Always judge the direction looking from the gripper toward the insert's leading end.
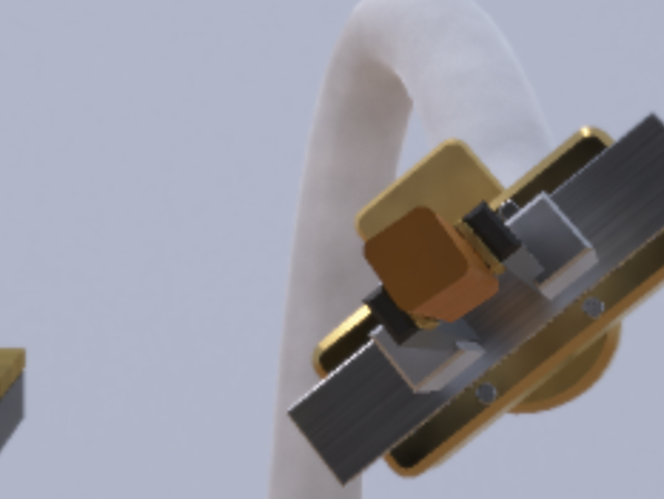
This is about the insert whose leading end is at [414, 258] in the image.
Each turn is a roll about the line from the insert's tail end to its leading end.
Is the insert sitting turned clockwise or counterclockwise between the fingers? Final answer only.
Counterclockwise

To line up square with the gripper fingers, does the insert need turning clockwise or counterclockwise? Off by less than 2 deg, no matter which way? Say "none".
Clockwise
